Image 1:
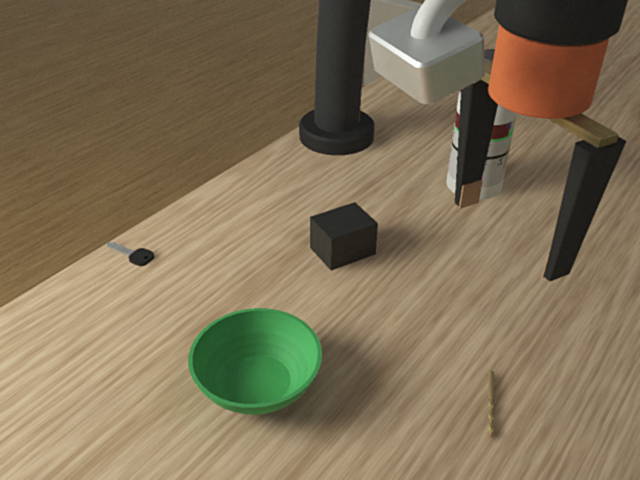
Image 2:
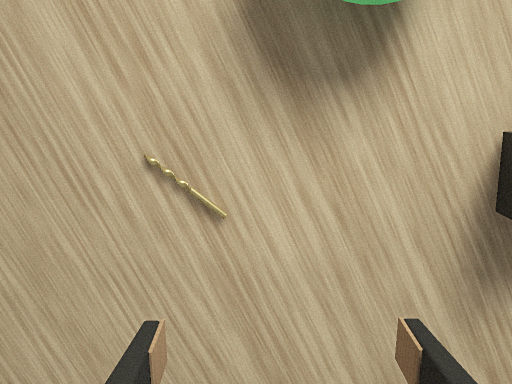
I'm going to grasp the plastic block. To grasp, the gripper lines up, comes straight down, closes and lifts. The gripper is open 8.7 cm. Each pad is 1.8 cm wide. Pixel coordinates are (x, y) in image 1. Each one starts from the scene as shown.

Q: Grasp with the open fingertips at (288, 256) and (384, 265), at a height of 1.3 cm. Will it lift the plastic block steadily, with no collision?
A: No

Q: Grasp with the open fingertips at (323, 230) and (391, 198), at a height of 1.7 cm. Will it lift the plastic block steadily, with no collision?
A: No.

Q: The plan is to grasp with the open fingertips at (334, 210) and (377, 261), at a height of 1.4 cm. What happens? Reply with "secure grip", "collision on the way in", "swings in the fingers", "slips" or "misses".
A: secure grip

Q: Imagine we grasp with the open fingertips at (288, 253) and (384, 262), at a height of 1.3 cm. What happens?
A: It slips out as the fingers close.

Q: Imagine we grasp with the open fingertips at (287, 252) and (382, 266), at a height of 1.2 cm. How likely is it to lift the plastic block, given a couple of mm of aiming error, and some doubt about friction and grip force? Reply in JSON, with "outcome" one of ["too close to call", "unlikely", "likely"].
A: {"outcome": "unlikely"}

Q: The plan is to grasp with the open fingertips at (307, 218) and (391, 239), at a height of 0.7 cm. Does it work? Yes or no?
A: No
